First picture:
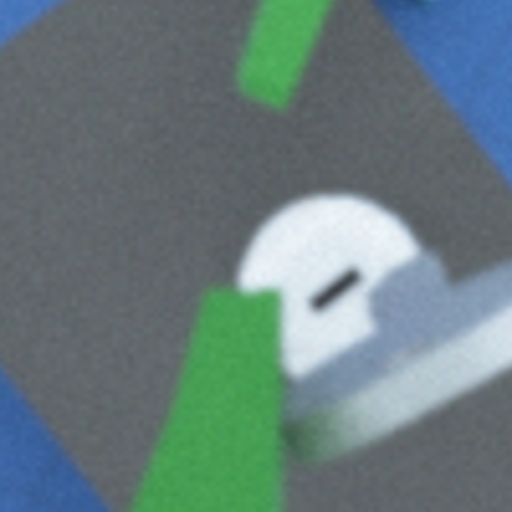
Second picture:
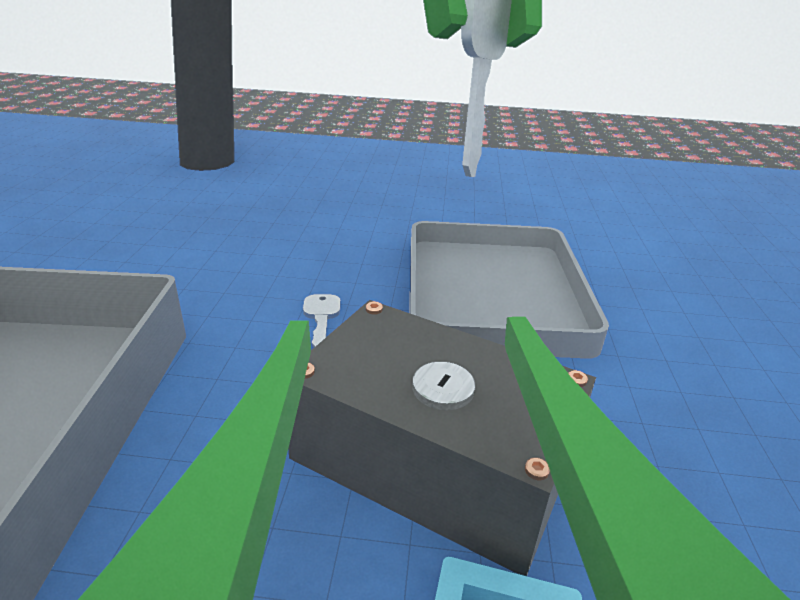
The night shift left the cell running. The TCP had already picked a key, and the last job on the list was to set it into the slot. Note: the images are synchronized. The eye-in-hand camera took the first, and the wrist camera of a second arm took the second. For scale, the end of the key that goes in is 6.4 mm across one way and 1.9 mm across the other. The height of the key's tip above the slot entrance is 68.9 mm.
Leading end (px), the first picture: (401, 275)
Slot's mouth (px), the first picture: (335, 290)
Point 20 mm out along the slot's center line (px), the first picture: (357, 281)
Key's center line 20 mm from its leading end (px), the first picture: (408, 314)
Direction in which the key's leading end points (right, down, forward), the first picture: [-0.02, -0.11, 0.99]
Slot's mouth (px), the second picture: (444, 380)
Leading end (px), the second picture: (470, 176)
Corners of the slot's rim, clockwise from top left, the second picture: (445, 373), (451, 376), (442, 387), (436, 385)
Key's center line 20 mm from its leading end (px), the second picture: (478, 96)
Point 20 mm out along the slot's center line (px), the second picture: (449, 331)
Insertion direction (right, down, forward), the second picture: [-0.04, 0.84, 0.54]
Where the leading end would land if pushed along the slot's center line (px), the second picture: (447, 375)
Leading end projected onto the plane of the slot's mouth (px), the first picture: (314, 306)

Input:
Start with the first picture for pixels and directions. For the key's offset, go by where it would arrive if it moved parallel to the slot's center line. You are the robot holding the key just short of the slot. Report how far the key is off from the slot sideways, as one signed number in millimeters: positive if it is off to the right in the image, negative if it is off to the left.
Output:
-2 mm

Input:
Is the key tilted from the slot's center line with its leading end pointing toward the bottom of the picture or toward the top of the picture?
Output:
Up

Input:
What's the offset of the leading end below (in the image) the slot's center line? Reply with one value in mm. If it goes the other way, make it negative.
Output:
+2

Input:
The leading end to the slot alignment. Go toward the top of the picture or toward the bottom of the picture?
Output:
Up

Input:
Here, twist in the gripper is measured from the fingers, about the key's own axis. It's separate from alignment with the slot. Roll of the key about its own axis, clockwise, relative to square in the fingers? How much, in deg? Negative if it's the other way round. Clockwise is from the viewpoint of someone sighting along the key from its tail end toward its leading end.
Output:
-28

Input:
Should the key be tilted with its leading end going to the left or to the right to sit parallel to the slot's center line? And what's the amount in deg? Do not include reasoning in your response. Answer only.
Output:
6° left

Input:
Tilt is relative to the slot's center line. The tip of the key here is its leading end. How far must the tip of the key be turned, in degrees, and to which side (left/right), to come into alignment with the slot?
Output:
6 degrees, left
